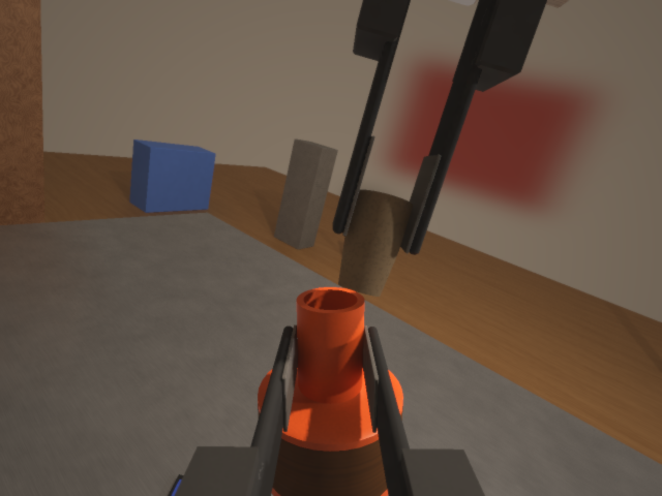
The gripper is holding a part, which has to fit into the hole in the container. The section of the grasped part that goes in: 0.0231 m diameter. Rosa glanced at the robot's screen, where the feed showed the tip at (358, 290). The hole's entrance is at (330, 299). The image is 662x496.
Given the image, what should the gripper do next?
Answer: Swing the part's back end 15° to the left and 14° toward the viewer, pivoting on its tip. Move the part 12.0 mm to the left and 3.2 mm away from the viewer. Then guide it straight in.
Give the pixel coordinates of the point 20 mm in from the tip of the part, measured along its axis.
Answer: (371, 243)
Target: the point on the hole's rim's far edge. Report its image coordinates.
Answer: (331, 289)
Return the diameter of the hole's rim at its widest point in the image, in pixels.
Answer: 54 px
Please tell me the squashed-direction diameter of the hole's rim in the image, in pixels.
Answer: 20 px
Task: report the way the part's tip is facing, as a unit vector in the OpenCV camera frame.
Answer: [-0.26, 0.96, 0.00]
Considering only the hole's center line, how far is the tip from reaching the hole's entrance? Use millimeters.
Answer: 5.5 mm
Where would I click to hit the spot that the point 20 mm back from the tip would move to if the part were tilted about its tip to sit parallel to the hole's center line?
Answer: (360, 243)
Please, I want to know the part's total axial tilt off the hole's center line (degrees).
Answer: 20°
